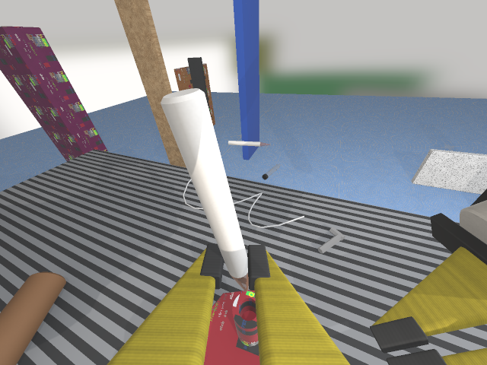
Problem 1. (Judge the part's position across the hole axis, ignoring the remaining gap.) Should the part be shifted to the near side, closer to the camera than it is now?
No
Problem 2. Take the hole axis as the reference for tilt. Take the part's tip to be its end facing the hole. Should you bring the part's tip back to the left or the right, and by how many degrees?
The left, 6°
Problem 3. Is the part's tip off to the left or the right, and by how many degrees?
The right, 6°
